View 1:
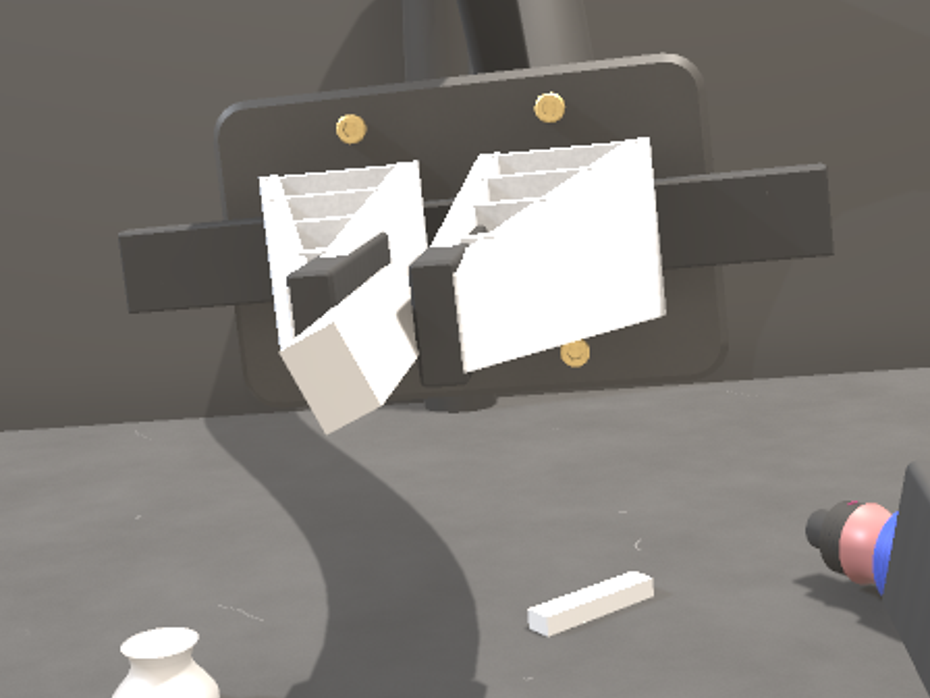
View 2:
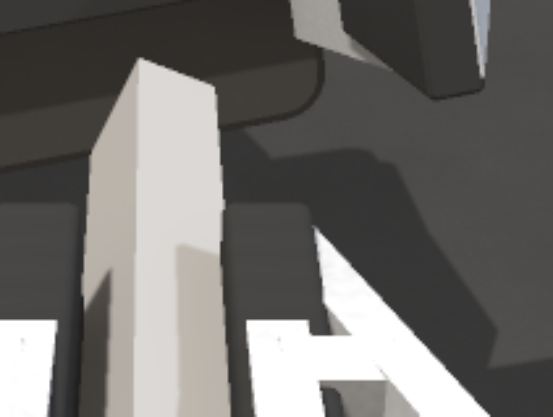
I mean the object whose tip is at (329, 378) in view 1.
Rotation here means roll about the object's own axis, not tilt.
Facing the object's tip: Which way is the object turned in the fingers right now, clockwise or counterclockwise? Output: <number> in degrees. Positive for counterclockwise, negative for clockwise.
+24

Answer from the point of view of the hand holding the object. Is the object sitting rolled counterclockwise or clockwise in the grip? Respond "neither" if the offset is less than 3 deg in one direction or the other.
clockwise

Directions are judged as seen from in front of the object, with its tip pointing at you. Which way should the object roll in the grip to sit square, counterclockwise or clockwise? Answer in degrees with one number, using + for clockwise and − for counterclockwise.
+24

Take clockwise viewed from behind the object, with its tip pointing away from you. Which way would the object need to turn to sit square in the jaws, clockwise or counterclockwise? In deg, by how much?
counterclockwise, 24 deg
